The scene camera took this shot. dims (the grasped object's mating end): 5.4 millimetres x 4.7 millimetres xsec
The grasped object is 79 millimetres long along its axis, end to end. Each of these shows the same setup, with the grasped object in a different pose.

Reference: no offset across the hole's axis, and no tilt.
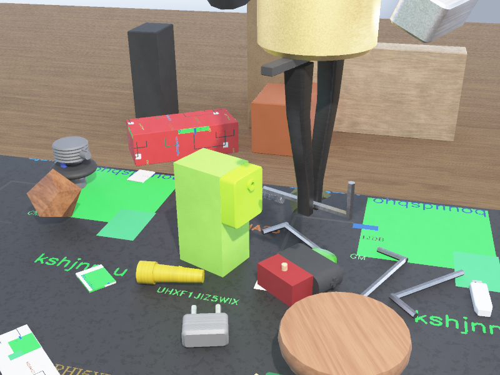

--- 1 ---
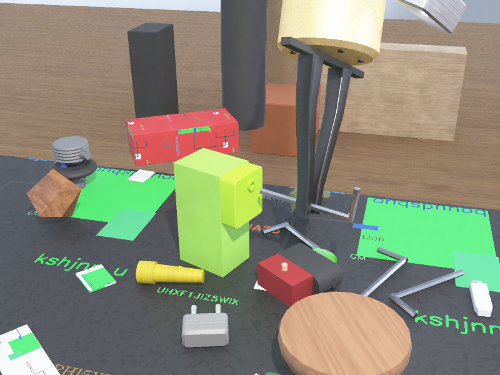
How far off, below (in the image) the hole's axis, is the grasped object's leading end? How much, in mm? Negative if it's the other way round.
+2.4

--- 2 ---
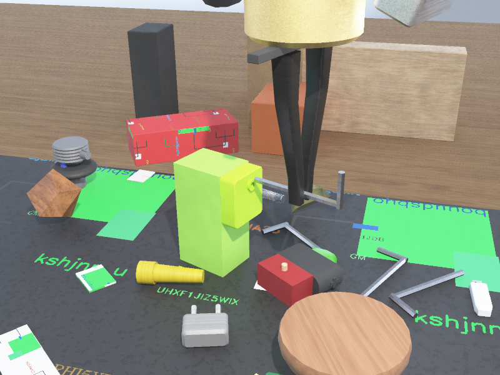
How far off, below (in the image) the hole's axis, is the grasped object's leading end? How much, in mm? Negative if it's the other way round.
-5.2

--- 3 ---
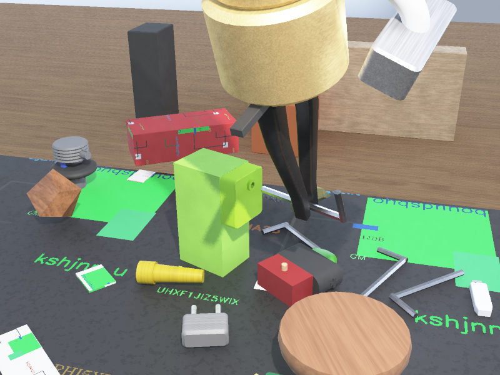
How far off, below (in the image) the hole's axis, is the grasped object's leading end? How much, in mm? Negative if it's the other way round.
+0.5

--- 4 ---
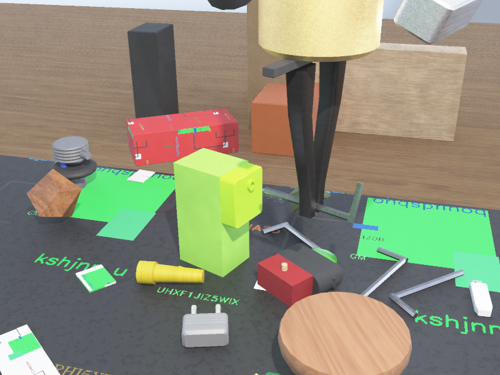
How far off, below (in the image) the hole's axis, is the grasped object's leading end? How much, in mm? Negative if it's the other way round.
+0.5

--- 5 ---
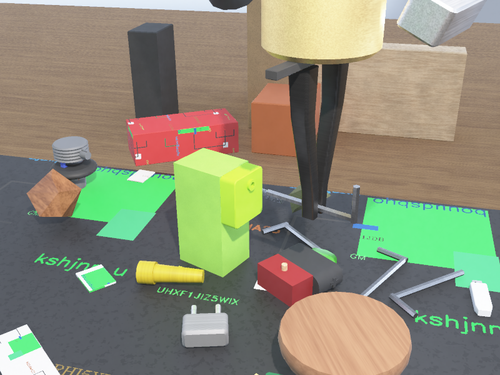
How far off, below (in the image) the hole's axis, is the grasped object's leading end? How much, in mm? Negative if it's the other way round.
+1.6

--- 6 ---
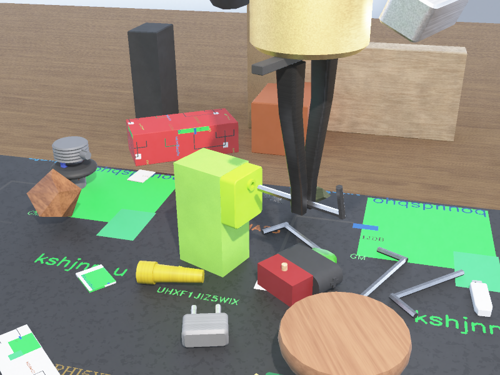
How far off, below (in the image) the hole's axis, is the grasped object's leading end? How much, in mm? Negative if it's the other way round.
+0.4

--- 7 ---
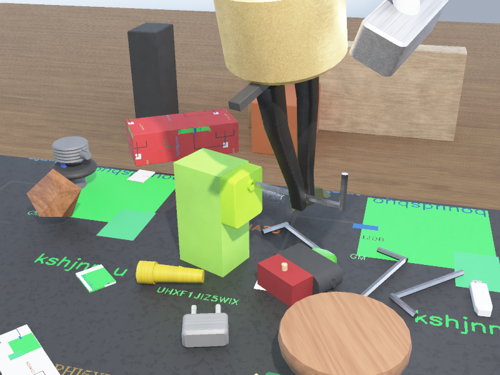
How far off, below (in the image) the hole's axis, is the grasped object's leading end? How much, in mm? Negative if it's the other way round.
-1.6
